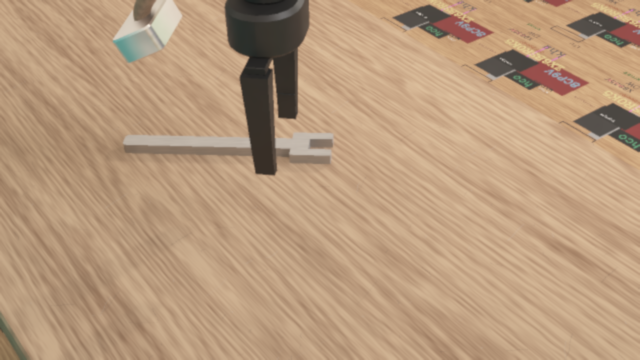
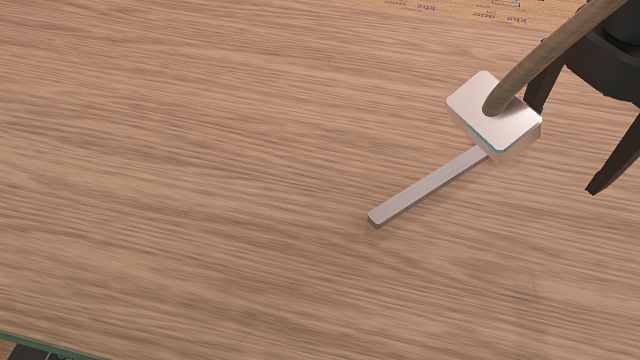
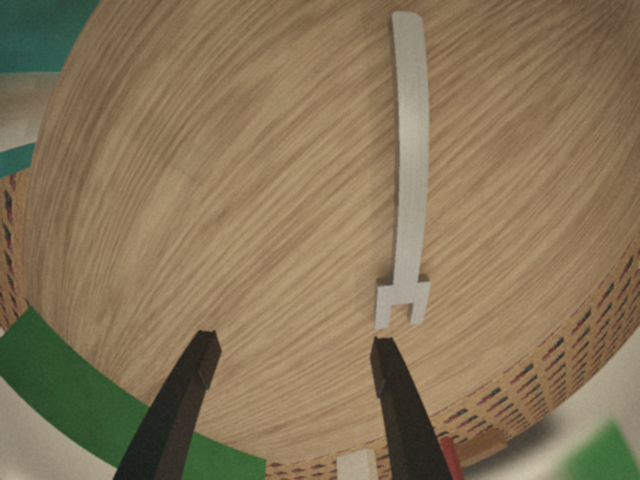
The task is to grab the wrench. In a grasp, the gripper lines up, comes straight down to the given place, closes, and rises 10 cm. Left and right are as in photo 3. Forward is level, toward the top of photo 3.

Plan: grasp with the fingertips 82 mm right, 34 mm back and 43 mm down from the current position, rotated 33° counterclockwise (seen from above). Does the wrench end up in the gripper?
No
